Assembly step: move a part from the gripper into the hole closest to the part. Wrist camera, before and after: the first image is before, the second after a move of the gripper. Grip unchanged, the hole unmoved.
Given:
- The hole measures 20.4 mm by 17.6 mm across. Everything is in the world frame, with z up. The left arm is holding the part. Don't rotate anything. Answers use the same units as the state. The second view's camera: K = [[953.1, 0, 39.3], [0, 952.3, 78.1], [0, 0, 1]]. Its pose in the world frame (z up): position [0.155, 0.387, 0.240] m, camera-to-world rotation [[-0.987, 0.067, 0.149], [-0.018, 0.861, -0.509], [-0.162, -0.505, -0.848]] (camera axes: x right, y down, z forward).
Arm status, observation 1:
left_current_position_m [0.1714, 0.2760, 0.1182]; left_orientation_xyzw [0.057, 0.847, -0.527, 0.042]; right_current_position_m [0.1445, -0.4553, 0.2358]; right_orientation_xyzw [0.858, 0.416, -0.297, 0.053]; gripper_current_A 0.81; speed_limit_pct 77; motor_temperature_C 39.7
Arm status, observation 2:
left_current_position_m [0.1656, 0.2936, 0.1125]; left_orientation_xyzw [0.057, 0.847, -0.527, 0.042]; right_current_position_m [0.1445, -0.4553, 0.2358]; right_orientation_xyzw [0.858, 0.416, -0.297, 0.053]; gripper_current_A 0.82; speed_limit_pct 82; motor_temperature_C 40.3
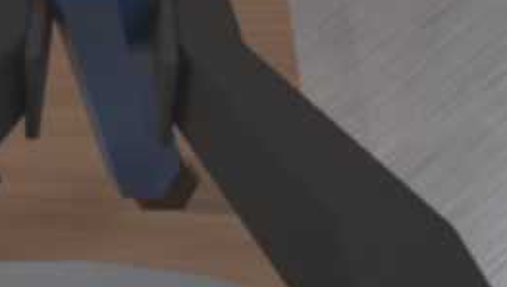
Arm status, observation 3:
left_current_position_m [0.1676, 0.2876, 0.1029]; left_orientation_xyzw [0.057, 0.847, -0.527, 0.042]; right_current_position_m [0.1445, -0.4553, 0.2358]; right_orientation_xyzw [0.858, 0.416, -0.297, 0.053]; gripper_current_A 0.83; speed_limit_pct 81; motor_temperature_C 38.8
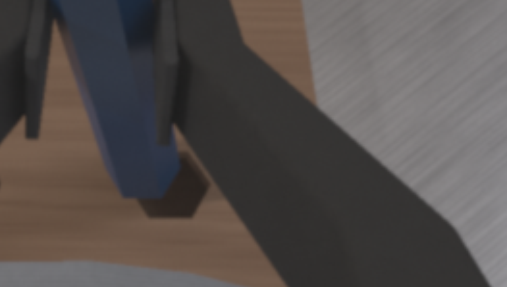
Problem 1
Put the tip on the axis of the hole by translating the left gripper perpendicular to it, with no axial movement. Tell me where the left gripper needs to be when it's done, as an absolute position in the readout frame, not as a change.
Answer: [0.1612, 0.2889, 0.1021]
